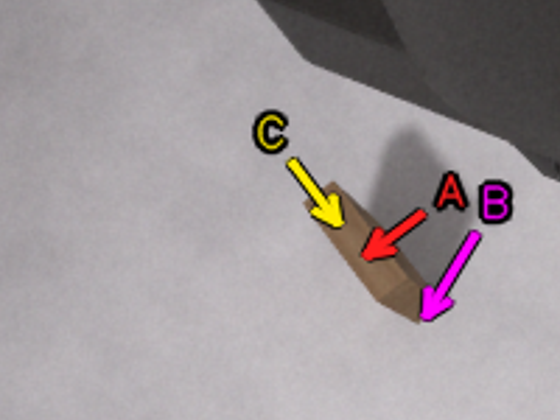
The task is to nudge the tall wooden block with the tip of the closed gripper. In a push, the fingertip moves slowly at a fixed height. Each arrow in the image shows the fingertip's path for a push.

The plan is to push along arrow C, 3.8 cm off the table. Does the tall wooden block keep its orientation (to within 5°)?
Yes
